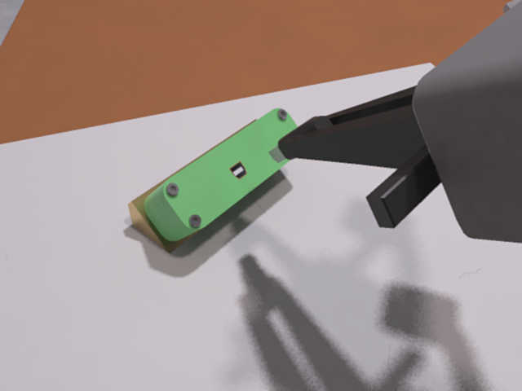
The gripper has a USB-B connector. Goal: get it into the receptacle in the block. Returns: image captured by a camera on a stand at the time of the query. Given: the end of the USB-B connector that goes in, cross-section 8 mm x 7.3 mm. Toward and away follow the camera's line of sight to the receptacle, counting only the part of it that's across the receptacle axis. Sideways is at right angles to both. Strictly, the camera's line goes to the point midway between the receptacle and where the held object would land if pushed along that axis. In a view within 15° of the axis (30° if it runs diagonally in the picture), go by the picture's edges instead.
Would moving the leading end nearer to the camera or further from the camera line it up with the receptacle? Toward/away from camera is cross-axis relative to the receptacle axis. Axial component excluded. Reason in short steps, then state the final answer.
Leading end at (277, 154), receptacle at (238, 170)
Gap along the axis ≈ 35.2 mm
Pushed straight in, it lands at (244, 175)
Its miss has a component of 2.2 px further from the camera
Scale that way ≈ 1.53 px/mm
Offset = 2.2 / 1.53 = 1.4 mm
=> Nearer

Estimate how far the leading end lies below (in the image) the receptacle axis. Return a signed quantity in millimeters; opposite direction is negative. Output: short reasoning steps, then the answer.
Leading end at (277, 154), receptacle at (238, 170)
Gap along the axis ≈ 35.2 mm
Pushed straight in, it lands at (244, 175)
Its miss has a component of 6.7 px toward the bottom of the picture
Scale that way ≈ 1.83 px/mm
Offset = 6.7 / 1.83 = 3.7 mm
=> 3.7

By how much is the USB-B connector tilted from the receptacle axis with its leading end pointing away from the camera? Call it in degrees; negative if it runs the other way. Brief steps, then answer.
If it were straight, the USB-B connector would be seen about 38° from end-on
It's seen about 32° from end-on
Its rear end leans 38 - 32 = 6° nearer to the camera, so its leading end points further from the camera
=> 6
